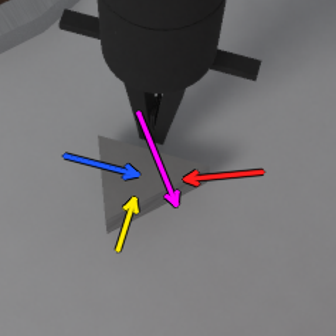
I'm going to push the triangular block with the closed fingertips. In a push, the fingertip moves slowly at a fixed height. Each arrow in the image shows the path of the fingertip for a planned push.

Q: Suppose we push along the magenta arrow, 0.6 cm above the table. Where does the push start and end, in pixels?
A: From [138, 113] to [176, 204]

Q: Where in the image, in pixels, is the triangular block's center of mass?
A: [138, 181]

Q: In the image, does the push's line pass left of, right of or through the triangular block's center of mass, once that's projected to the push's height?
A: Right of it

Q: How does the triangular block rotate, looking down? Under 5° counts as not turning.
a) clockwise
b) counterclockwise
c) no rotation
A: a
